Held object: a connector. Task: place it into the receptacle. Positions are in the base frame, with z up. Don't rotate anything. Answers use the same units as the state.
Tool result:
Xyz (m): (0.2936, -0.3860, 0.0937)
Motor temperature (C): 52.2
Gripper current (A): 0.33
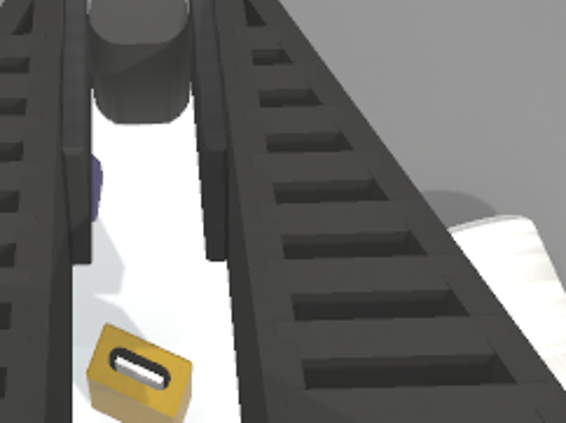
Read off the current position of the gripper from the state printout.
(0.2936, -0.3860, 0.0937)

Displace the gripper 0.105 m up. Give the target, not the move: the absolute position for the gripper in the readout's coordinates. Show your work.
Now at (0.2936, -0.3860, 0.0937)
Move by (0.0000, 0.0000, 0.1050)
x: 0.2936 + 0.0000 = 0.2936
y: -0.3860 + 0.0000 = -0.3860
z: 0.0937 + 0.1050 = 0.1987
Answer: (0.2936, -0.3860, 0.1987)
